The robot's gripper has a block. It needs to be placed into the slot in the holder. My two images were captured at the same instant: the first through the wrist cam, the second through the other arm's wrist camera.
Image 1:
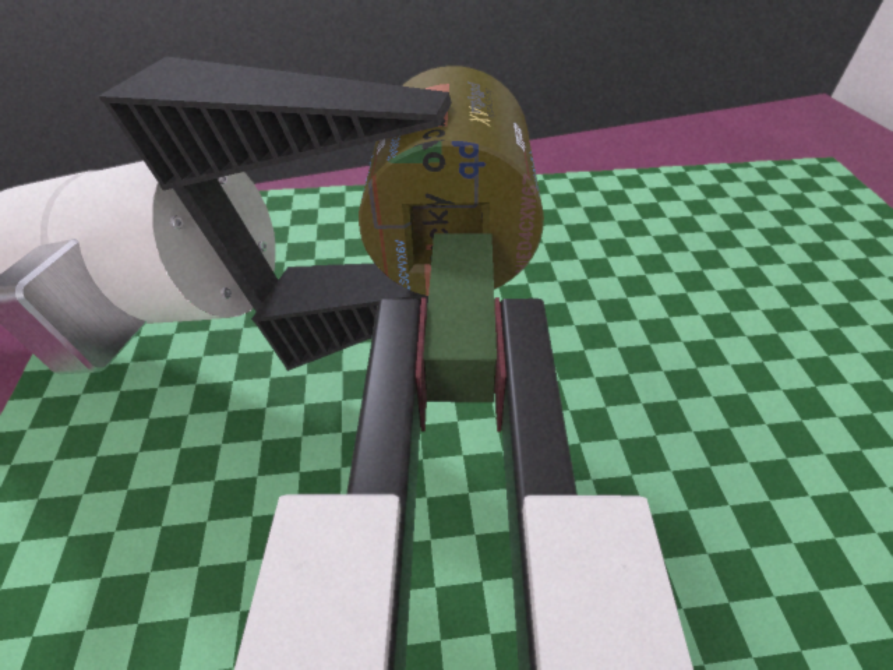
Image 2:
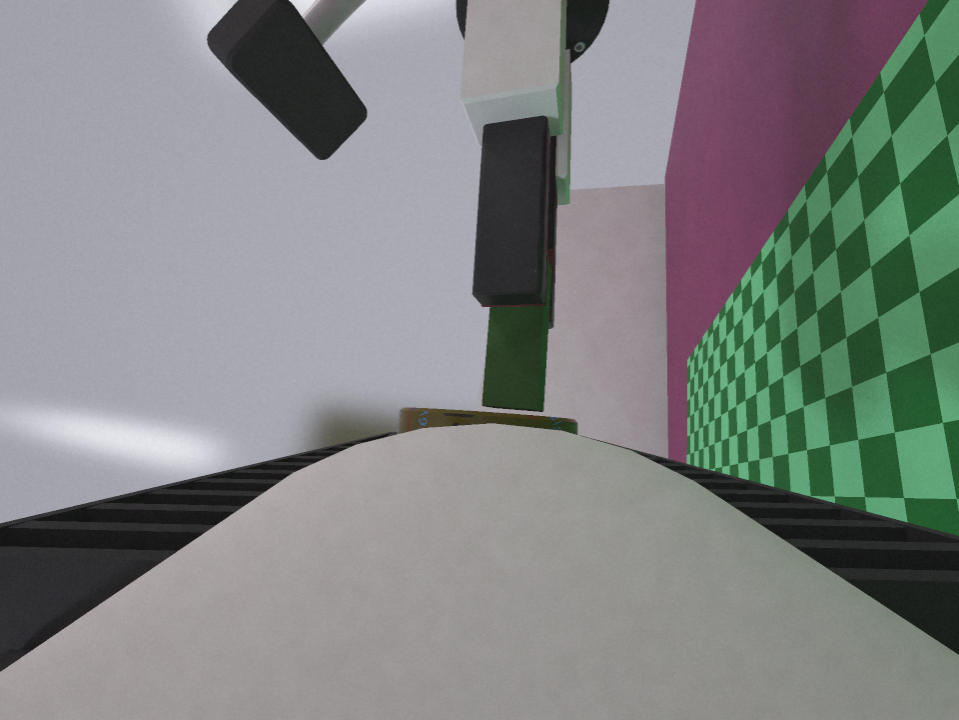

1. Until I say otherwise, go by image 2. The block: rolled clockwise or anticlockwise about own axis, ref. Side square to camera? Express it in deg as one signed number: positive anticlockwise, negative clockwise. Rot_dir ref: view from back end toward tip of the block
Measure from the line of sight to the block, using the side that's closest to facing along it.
-10

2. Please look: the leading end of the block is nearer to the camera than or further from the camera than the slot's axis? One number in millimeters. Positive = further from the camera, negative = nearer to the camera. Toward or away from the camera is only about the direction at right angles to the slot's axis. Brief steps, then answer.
Image 2: tip at (513, 409), slot at (496, 414)
Image 1: tip at (462, 255), slot at (446, 239)
Let g be the gap along the axis, d the offset away from image 2's camera, and s the offset to the right in image 2
s ≈ 5.9 mm
In image 2 it looks 2.1 mm out along the axis: 1.0 g - 0.02 d = 2.1
In image 1 it looks 5.5 mm across the axis (right is positive): 0.97 d + 0.25 s = 5.5
Solving: g = 2.2 mm, d = 4.1 mm
Answer: 4.1

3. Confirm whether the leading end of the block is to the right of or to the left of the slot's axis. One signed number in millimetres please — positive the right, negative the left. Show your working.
Tip at (513, 409), slot at (496, 414)
Gap along the axis ≈ 2.2 mm
Pushed straight in, it lands at (513, 415)
Its miss has a component of 17.2 px to the right
Scale that way ≈ 2.92 px/mm
Offset = 17.2 / 2.92 = 5.9 mm
Answer: 5.9

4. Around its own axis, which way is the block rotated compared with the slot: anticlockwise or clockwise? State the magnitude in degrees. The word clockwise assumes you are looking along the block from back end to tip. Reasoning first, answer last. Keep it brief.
Across its tip, its midline runs from (488, 407) to (540, 411)
Matched to the slot, that would run from (488, 407) to (540, 411)
So it's rolled about 0°
Answer: 0 degrees

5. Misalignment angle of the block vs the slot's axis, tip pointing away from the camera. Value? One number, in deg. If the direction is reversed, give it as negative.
1

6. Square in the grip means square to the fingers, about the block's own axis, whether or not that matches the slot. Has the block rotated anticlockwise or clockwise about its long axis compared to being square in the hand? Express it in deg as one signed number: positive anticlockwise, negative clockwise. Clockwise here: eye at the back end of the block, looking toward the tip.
0

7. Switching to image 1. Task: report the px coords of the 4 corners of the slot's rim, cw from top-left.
(408, 209), (483, 208), (481, 267), (413, 268)

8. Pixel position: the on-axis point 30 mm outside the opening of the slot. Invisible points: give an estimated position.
(444, 299)

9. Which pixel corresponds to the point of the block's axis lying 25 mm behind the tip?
(461, 307)

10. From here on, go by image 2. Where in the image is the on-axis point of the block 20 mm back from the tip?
(517, 352)

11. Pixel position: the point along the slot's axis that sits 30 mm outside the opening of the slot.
(501, 328)

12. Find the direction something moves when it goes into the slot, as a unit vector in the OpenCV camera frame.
[-0.07, 0.98, -0.17]

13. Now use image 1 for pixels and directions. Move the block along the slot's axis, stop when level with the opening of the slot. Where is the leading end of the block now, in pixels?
(462, 251)
